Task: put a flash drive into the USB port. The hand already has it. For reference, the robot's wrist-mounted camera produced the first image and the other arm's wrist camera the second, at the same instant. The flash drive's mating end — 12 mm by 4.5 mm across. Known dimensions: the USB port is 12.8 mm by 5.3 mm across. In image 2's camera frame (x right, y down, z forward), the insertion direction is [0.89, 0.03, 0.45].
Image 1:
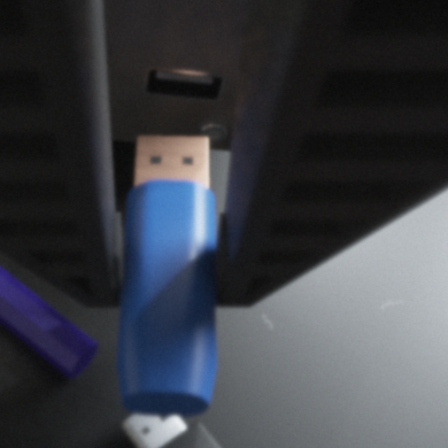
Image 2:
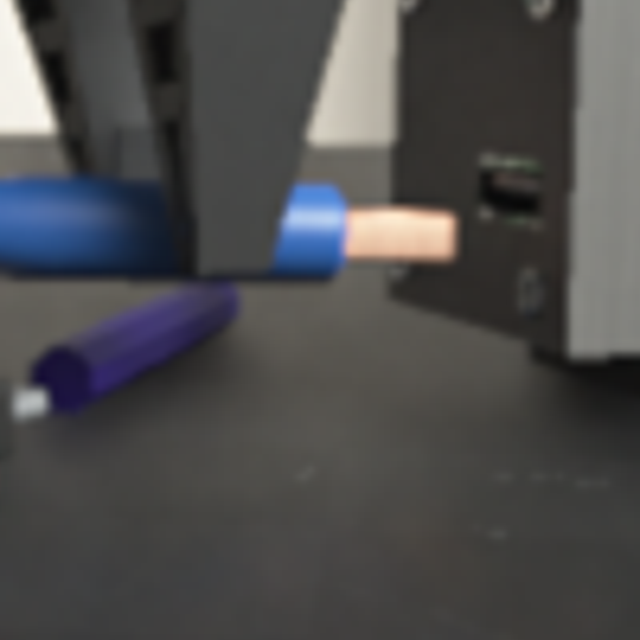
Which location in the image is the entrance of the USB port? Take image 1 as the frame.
(184, 85)
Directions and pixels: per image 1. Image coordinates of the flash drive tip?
(172, 145)
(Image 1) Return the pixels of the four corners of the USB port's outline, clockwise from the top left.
(149, 69), (223, 77), (217, 100), (145, 92)
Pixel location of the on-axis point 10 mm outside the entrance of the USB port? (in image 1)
(184, 128)
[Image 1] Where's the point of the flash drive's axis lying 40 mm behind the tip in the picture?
(166, 349)
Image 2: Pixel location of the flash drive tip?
(425, 238)
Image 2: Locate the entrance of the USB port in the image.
(511, 191)
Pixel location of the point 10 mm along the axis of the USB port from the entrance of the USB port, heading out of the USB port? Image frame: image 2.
(427, 191)
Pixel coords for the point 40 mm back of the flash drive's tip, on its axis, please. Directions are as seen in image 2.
(53, 229)
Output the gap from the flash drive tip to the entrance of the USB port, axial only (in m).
0.009 m
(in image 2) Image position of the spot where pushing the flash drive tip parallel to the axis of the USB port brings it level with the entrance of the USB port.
(503, 237)
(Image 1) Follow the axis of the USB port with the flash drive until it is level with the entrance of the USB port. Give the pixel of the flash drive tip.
(172, 105)
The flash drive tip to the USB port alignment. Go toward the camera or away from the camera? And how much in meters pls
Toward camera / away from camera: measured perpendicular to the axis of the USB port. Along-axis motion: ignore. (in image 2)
Toward, 0.002 m
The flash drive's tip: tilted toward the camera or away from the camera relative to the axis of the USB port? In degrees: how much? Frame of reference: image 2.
Toward, 1.1 degrees
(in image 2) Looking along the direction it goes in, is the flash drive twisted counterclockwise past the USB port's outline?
Yes.
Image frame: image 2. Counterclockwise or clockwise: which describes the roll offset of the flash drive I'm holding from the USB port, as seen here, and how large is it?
Counterclockwise, 7.3°.
